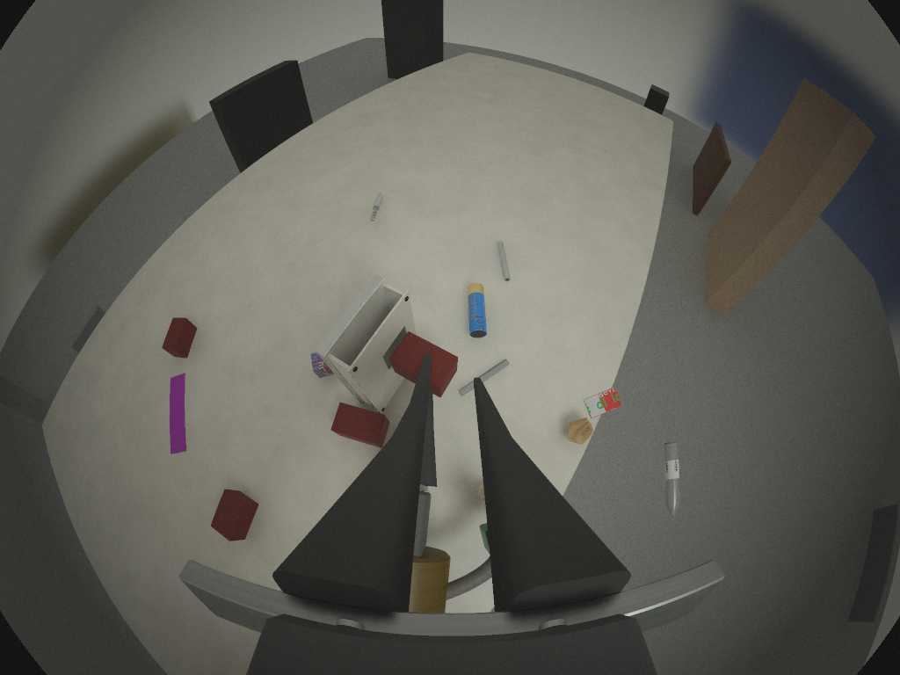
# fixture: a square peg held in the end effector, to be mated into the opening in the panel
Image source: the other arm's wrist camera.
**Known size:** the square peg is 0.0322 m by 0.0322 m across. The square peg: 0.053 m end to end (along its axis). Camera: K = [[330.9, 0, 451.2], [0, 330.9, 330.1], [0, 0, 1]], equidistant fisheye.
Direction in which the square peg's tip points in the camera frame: [-0.87, -0.44, 0.22]
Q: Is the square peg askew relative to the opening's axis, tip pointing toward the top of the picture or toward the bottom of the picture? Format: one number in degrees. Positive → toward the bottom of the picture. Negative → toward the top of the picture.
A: 0
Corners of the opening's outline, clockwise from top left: (405, 325), (409, 342), (389, 371), (382, 356)
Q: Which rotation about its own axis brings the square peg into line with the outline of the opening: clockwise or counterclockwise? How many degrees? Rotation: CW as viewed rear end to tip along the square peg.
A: 0°
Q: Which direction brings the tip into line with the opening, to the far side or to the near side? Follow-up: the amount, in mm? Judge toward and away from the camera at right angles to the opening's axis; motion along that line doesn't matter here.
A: Can't tell exactly from this view: probably between 7 mm to the near side and 6 mm to the far side. I'd look again from closer, or from another side.
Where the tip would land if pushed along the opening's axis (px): (396, 349)
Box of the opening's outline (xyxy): [382, 325, 409, 371]
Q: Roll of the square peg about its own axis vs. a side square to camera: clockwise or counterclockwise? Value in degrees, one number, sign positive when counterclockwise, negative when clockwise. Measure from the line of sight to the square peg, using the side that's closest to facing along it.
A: -18
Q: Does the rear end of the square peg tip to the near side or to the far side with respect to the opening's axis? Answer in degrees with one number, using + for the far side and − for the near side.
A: 0
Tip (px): (400, 351)
